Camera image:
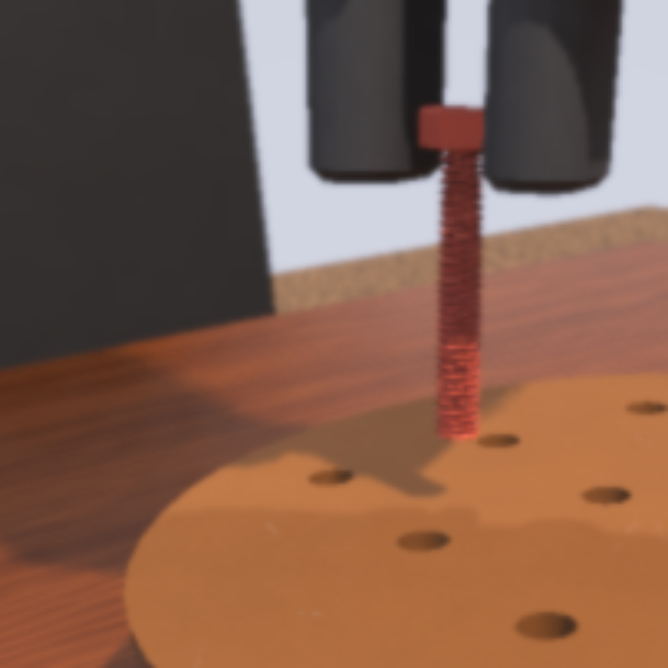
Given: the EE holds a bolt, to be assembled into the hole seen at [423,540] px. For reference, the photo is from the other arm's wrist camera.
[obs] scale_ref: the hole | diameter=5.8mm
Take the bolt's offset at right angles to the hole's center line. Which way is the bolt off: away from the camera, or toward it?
away

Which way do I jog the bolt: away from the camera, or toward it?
toward

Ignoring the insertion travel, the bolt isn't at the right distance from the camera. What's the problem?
It's too far from the camera.

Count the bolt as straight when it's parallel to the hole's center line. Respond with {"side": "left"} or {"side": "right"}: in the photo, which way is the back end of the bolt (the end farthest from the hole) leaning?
{"side": "right"}

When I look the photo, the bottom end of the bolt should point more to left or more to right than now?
right

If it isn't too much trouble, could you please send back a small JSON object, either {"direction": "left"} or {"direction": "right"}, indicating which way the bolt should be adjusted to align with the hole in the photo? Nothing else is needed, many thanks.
{"direction": "left"}

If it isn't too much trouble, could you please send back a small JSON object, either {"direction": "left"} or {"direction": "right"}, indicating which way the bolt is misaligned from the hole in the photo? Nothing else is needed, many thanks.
{"direction": "right"}

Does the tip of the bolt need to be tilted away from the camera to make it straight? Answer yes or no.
yes
